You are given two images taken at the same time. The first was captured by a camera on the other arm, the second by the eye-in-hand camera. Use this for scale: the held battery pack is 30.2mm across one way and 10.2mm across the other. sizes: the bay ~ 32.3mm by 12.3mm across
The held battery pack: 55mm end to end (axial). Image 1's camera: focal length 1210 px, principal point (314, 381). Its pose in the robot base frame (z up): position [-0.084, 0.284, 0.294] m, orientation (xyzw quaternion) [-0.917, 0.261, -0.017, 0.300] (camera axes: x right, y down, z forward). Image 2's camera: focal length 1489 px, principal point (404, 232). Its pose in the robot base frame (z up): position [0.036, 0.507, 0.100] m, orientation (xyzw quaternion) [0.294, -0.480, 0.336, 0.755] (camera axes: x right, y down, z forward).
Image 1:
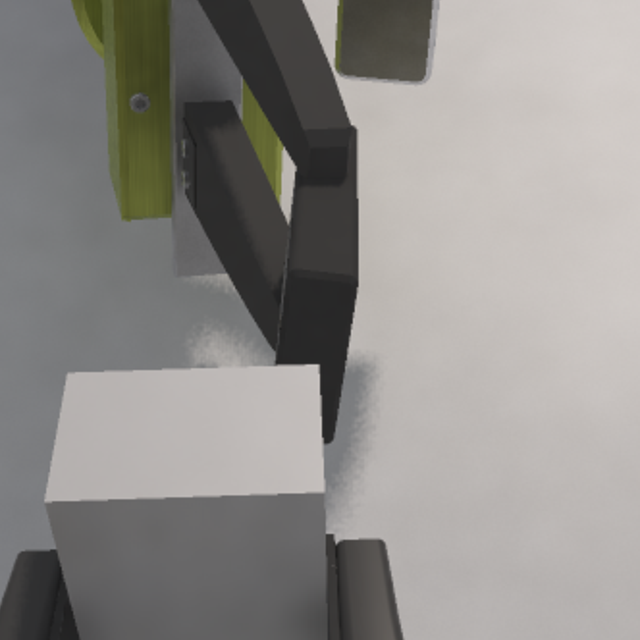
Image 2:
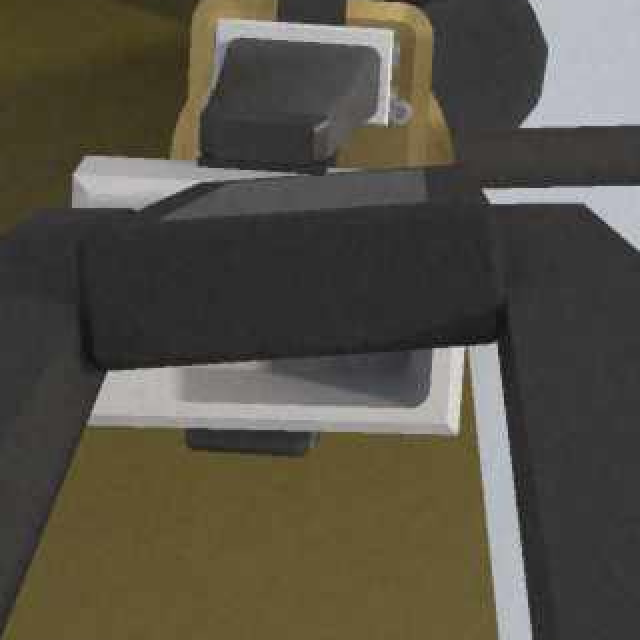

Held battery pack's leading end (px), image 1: (311, 364)
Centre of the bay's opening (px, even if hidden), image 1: (167, 472)
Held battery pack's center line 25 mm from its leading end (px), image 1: (315, 278)
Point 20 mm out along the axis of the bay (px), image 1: (175, 371)
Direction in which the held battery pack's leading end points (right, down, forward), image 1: [-0.03, 0.57, -0.82]
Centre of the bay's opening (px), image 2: (301, 356)
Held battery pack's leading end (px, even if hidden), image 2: (333, 219)
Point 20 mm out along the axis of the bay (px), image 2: (314, 400)
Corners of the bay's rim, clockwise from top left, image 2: (170, 302), (435, 312), (428, 409), (165, 401)
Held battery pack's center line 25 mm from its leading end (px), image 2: (318, 244)
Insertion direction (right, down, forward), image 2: [-0.14, -0.16, 0.98]
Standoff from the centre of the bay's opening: 19.7 mm
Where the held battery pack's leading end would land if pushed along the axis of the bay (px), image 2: (318, 195)
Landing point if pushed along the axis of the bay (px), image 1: (315, 462)
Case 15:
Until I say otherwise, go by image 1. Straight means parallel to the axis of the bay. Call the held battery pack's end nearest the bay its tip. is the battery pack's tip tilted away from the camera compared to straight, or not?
no
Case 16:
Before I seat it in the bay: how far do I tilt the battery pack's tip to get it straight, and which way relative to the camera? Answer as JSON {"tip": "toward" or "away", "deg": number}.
{"tip": "away", "deg": 8}
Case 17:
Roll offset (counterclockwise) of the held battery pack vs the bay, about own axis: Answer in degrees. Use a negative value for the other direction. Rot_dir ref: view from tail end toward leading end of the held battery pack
8
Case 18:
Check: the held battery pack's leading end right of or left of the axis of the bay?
Right
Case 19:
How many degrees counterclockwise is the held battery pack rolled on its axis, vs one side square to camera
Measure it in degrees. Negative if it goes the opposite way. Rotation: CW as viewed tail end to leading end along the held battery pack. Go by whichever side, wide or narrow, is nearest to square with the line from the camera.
4
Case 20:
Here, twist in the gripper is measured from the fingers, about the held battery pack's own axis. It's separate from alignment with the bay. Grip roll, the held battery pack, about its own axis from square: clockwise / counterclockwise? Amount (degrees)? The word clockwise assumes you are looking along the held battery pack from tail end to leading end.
3 deg counterclockwise
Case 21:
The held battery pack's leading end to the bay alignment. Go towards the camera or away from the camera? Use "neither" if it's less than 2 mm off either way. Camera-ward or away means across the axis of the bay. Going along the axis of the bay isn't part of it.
Away
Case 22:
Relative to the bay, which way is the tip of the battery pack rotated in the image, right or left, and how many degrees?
Left, 4 degrees
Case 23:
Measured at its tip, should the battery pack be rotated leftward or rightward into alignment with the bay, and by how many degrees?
Rightward, 4°
